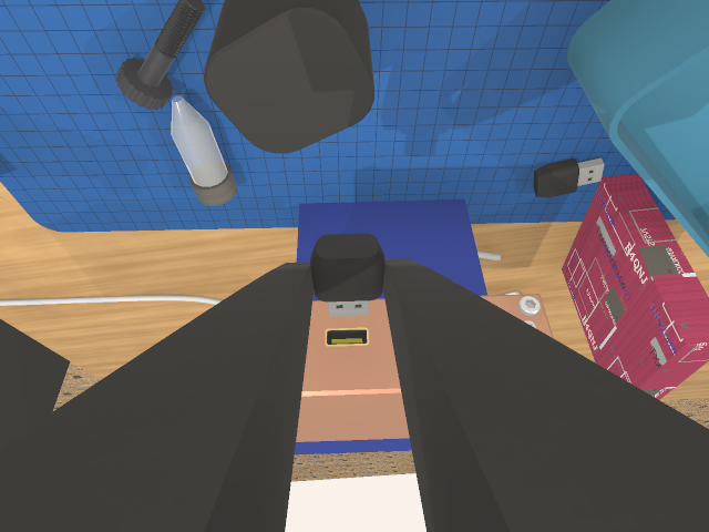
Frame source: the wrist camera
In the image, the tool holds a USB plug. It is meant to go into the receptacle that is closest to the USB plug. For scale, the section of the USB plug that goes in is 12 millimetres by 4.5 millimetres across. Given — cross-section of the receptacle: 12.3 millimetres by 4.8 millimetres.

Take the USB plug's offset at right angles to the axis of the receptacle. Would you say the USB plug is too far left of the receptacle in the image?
No
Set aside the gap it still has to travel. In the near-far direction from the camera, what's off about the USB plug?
It's too far from the camera.
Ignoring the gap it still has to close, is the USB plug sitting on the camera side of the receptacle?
No
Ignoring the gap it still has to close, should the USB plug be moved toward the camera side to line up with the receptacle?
Yes
